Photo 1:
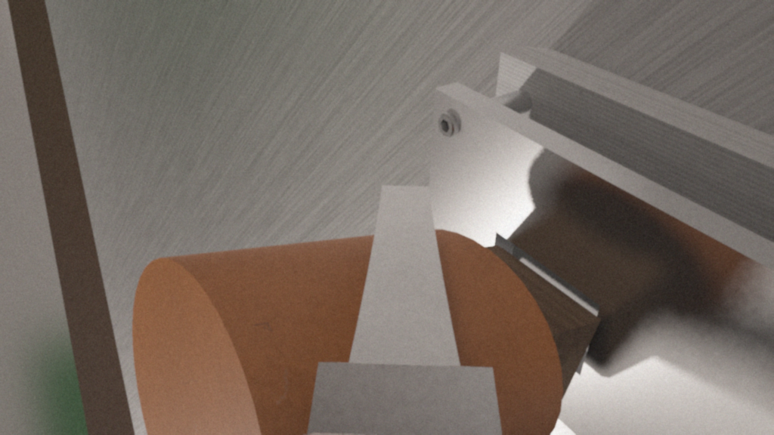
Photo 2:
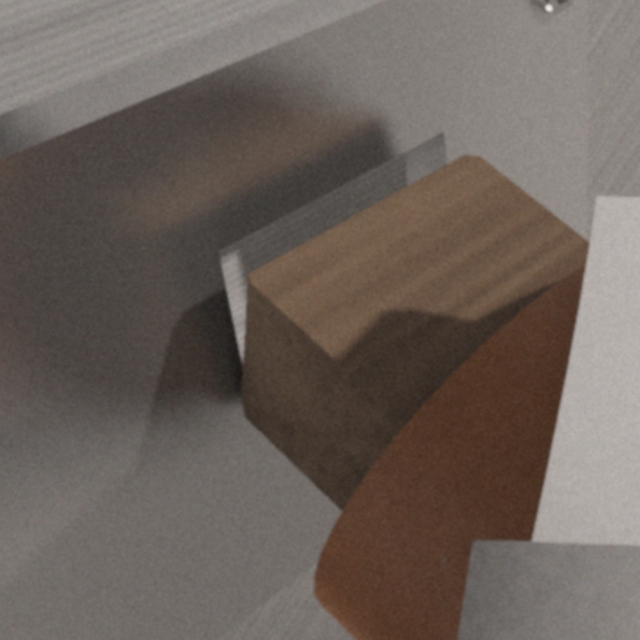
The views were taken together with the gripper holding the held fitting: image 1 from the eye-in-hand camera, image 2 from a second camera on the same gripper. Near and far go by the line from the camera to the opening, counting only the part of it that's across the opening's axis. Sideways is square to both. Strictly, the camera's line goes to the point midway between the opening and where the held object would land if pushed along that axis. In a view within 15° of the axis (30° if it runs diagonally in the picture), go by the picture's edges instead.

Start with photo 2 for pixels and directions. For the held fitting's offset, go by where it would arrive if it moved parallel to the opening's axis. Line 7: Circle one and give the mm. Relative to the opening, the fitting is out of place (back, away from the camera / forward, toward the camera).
Forward, toward the camera, 2 mm
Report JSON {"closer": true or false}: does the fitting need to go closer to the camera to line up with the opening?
{"closer": false}
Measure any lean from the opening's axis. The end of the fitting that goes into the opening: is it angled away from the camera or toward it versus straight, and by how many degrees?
Toward the camera, 12.8°
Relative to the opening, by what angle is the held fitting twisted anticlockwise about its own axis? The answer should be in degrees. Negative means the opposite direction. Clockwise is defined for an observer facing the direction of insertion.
0.0
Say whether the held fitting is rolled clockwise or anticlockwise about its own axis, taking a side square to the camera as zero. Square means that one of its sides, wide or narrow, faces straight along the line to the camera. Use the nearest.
clockwise
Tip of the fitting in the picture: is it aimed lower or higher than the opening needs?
higher
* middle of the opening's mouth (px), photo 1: [536, 301]
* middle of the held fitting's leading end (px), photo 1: [532, 317]
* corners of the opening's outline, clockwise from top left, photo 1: [496, 231], [599, 305], [580, 375], [486, 298]
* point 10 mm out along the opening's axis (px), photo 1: [497, 322]
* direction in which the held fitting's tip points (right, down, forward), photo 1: [0.78, -0.07, 0.62]
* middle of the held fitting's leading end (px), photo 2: [354, 275]
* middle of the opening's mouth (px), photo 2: [351, 269]
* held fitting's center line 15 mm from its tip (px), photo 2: [477, 382]
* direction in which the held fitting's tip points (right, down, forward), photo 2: [-0.74, -0.59, 0.32]
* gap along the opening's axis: 3 mm
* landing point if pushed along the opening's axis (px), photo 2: [335, 264]
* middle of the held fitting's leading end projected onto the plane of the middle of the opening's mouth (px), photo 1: [542, 312]
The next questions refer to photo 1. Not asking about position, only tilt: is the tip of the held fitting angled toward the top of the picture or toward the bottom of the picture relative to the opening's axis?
down
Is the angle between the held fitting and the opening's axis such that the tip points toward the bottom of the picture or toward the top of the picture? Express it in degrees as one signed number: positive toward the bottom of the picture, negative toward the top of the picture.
9.2
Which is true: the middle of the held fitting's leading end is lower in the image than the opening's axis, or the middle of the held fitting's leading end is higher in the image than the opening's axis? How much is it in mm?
2 mm lower
